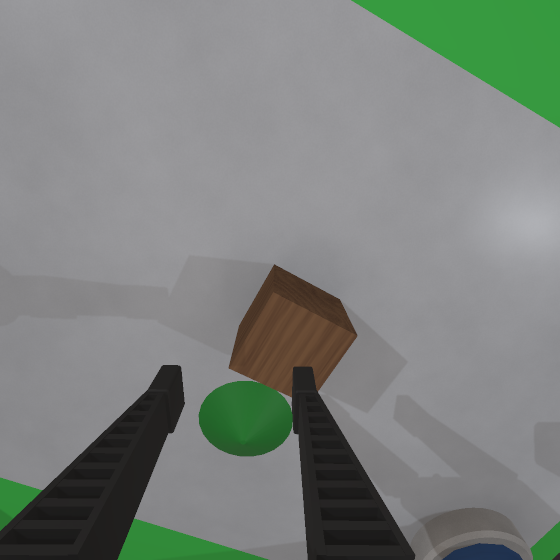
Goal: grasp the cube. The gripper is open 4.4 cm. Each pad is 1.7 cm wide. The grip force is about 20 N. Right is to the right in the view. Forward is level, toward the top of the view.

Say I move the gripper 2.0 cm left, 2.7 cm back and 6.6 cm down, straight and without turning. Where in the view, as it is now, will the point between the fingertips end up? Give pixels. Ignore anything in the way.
(220, 355)

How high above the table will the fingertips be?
0.6 cm

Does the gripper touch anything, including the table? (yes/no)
yes

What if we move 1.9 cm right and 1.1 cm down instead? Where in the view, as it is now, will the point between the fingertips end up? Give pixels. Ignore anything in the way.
(284, 369)

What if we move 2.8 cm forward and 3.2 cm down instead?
(243, 291)

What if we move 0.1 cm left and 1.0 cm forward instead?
(233, 364)

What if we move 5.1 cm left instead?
(112, 386)
